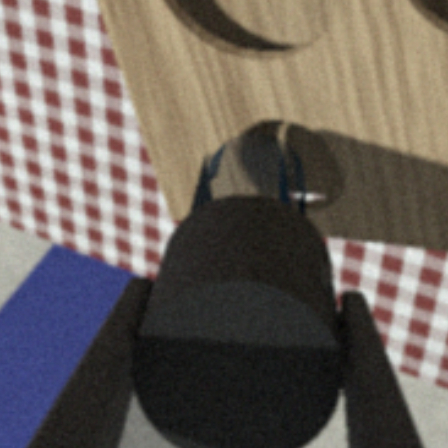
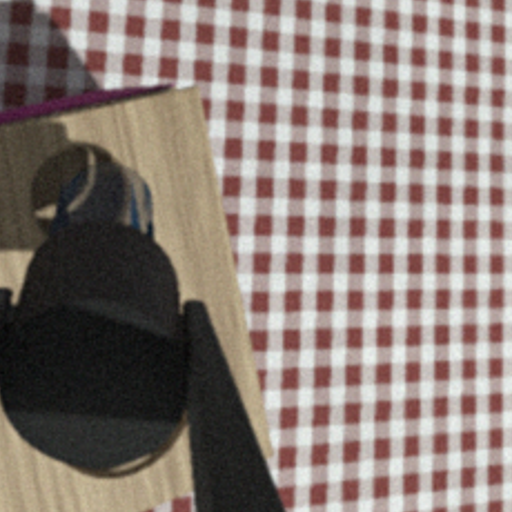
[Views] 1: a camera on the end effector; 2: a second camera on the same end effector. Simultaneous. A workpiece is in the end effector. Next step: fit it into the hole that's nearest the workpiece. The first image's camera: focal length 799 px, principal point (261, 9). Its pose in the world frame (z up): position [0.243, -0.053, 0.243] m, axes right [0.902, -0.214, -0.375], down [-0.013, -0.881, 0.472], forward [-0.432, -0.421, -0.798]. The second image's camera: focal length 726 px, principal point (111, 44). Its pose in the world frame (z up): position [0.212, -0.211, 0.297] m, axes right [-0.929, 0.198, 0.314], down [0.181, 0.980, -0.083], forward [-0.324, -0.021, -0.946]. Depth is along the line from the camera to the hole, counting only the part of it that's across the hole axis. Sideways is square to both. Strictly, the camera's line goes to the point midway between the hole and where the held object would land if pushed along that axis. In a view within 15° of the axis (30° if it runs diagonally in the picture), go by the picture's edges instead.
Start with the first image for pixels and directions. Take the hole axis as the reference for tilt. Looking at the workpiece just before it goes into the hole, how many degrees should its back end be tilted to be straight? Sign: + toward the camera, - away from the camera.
-24.5°
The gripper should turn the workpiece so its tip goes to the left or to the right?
So the tip goes to the right.
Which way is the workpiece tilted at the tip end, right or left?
Left
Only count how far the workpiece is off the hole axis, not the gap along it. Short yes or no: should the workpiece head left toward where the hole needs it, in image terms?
No
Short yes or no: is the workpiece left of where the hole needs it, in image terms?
Yes
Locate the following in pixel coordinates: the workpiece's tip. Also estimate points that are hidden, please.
(256, 177)
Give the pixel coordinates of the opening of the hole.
(288, 166)
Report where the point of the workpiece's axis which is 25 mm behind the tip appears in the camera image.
(251, 226)
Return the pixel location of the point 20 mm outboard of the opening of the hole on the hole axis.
(258, 220)
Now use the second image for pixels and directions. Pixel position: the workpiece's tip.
(108, 202)
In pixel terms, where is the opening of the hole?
(81, 196)
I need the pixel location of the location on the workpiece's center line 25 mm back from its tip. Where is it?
(104, 247)
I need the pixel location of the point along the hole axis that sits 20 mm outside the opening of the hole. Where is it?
(102, 205)
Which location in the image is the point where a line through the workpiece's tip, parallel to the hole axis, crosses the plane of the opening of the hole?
(100, 199)
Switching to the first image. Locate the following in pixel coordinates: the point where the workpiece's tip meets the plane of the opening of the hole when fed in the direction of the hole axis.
(267, 158)
